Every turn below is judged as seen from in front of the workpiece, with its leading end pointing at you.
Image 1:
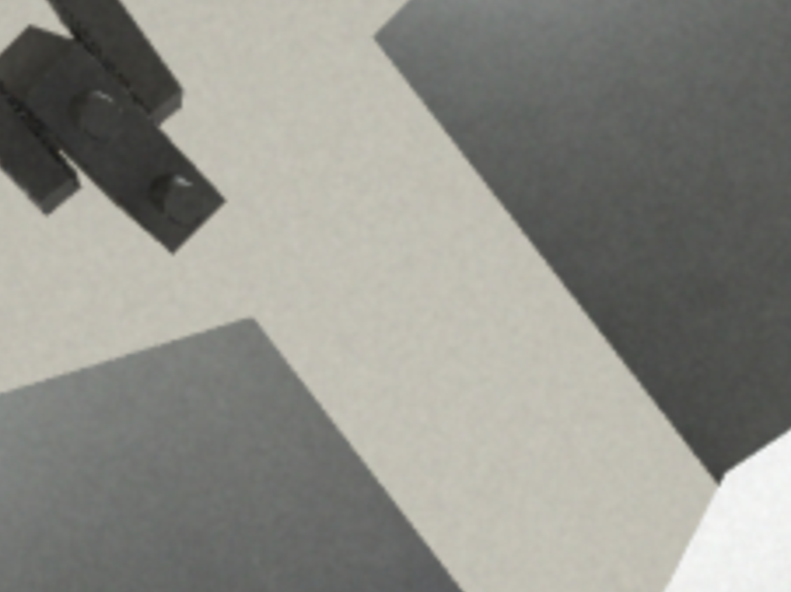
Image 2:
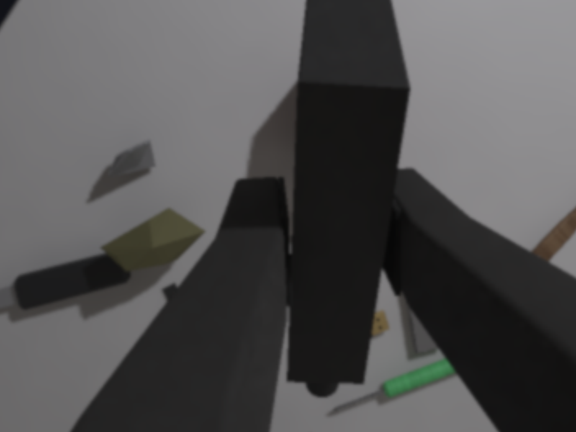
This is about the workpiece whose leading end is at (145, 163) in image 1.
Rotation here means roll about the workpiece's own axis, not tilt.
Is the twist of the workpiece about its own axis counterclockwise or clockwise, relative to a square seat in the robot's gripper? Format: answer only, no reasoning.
counterclockwise
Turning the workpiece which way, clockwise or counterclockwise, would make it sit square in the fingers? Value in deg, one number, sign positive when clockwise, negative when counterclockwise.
7
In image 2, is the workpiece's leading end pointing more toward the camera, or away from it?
away
